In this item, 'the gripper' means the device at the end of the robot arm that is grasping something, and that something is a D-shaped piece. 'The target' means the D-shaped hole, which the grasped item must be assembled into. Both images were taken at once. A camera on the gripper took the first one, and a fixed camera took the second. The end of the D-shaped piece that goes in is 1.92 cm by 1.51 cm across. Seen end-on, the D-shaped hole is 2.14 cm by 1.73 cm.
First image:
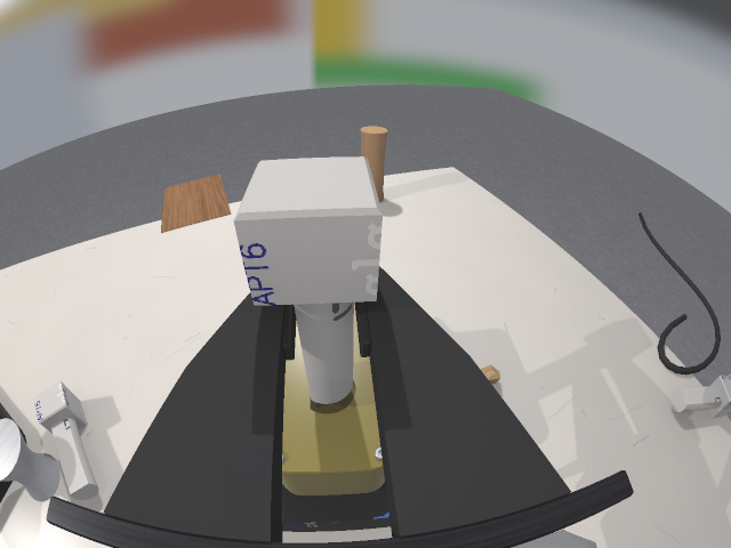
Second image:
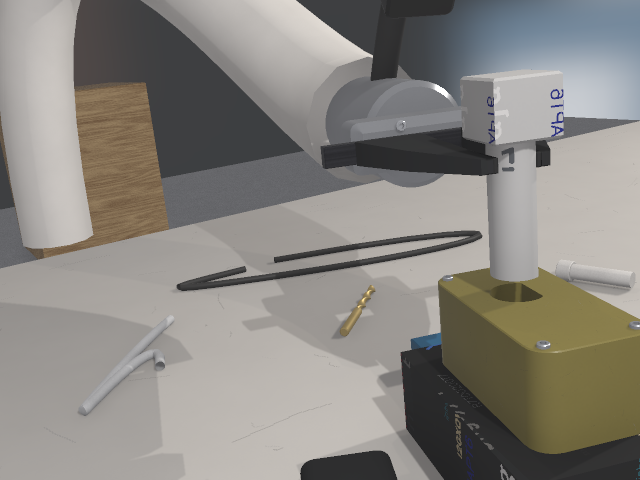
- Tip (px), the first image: [326, 380]
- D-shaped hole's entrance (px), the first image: [327, 389]
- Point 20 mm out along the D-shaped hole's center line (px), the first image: [324, 359]
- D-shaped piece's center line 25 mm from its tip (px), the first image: [322, 338]
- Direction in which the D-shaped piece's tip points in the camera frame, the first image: [-0.03, 0.77, 0.64]
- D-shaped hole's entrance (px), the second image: [517, 292]
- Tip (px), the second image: [515, 273]
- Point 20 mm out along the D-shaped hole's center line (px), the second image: [515, 243]
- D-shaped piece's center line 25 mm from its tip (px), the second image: [513, 211]
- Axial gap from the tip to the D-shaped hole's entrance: 7.7 mm
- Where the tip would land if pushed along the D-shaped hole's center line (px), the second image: [515, 291]
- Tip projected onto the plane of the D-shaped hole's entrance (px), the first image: [327, 391]
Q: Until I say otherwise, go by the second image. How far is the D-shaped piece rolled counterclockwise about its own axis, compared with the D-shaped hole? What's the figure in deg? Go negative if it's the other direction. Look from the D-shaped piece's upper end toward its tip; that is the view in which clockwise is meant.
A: 0
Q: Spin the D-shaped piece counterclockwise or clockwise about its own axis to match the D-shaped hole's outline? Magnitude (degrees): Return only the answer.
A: 0 deg
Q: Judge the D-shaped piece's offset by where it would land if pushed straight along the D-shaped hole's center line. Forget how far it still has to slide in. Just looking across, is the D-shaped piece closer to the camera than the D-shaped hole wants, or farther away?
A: farther away
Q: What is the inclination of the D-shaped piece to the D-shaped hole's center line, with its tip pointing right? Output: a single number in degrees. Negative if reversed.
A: 0
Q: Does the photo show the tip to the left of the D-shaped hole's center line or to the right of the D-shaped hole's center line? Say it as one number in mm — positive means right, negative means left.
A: -0.5
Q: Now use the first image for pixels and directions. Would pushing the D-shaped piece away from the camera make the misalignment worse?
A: No
